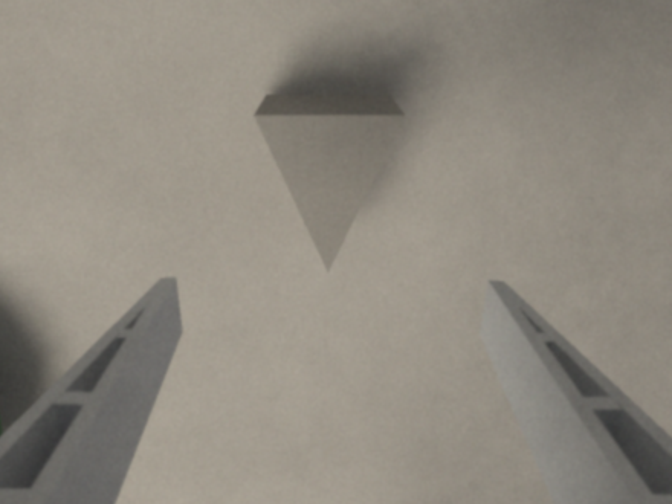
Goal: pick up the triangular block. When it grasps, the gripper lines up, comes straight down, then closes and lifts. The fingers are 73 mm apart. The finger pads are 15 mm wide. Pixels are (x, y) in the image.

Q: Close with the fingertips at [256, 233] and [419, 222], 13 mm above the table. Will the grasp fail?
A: No.
